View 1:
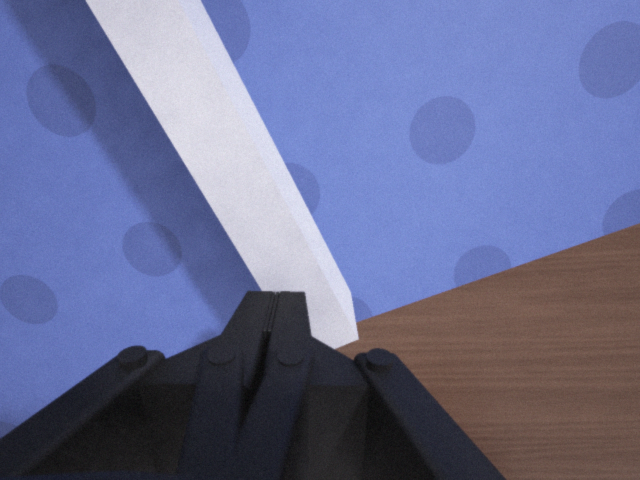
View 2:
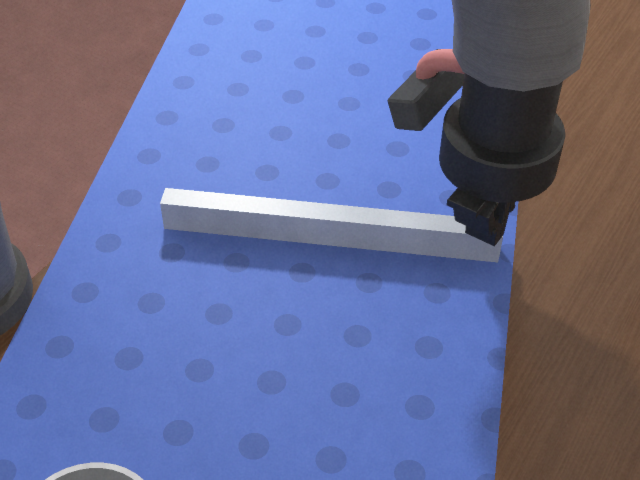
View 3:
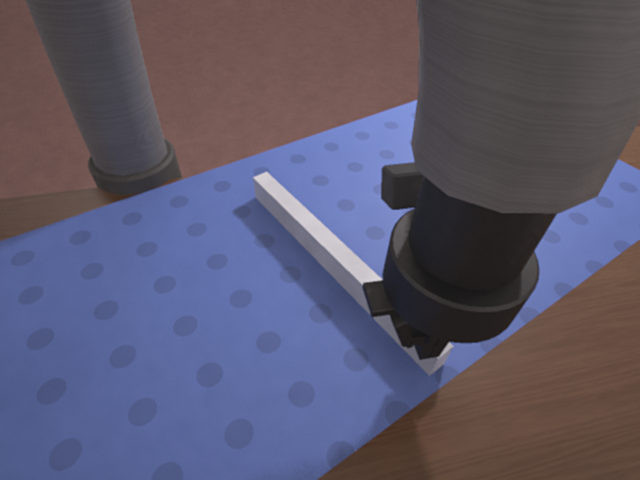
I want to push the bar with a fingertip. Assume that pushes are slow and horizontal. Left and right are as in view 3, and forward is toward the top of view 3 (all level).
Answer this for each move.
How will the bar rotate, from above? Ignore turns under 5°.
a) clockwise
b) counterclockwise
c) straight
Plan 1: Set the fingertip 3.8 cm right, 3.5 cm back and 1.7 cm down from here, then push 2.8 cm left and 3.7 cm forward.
c
